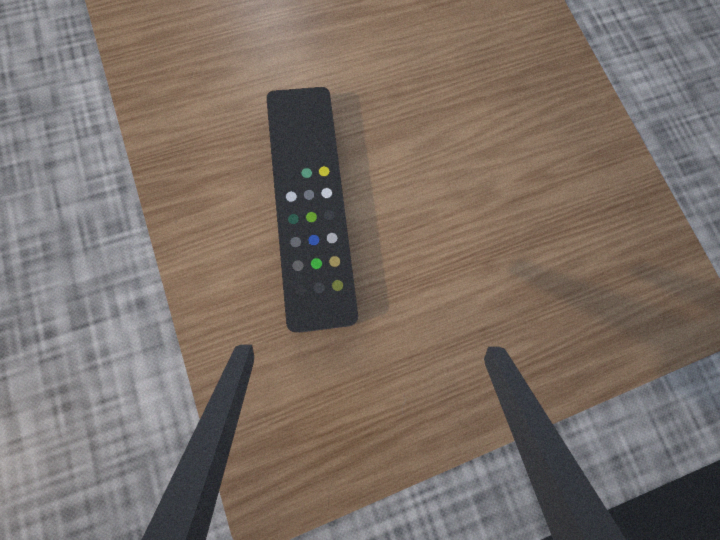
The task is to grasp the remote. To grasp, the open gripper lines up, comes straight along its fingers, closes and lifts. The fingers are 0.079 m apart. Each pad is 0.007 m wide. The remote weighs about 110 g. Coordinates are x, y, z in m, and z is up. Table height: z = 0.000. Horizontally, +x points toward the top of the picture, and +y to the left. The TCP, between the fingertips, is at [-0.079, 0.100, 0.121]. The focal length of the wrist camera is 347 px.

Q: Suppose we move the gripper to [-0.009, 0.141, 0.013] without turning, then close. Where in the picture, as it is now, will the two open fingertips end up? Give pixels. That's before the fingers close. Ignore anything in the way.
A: [237, 237] and [355, 240]

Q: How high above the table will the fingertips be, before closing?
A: 0.013 m

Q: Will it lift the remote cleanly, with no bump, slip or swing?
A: Yes.

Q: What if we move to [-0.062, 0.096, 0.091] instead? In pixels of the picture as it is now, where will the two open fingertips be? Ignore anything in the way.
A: [282, 307] and [464, 310]

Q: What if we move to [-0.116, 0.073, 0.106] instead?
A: [333, 455] and [548, 453]

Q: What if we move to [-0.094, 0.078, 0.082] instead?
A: [324, 382] and [500, 383]
